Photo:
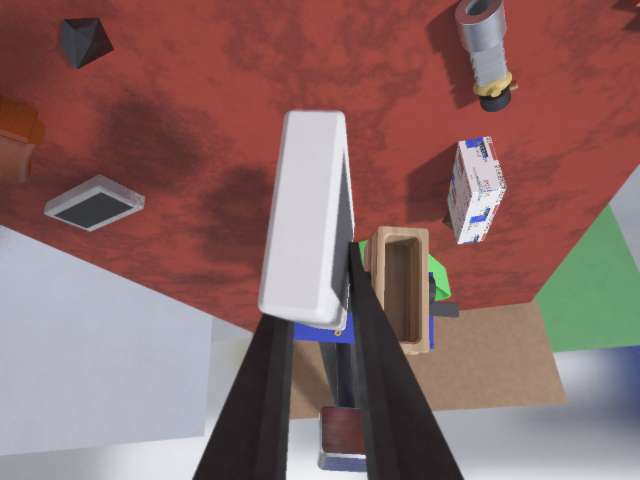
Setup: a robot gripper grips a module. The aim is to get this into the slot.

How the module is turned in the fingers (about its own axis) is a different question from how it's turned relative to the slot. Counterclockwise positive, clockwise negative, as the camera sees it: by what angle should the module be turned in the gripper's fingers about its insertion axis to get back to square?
7°

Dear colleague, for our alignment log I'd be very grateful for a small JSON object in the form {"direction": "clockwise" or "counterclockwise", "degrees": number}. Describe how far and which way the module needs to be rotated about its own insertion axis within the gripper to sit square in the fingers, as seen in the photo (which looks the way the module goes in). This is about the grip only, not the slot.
{"direction": "counterclockwise", "degrees": 7}

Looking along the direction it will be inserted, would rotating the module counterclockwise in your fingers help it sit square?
Yes

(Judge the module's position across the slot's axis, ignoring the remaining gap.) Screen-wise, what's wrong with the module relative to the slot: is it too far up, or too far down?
It's too far up on the screen.

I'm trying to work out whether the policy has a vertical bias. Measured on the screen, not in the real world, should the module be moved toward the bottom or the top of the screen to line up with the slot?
Bottom

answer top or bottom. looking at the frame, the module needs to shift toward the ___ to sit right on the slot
bottom

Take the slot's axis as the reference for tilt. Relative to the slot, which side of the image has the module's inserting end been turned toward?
Right

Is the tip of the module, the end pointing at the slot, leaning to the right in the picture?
Yes

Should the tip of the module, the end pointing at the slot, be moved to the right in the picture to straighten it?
No

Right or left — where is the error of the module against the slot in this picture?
Left

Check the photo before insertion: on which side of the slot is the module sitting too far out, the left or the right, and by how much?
The left, 29.5 mm

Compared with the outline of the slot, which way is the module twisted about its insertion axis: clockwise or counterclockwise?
It's twisted clockwise.

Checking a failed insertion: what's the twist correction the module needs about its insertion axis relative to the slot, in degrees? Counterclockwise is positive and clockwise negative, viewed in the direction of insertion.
2°

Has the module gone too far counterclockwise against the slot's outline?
No
